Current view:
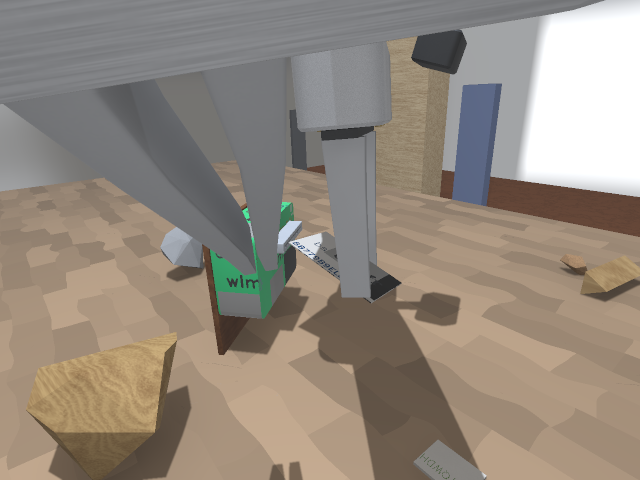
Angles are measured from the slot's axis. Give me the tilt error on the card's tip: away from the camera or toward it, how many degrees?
Away from the camera, 18°
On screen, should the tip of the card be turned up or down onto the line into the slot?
down
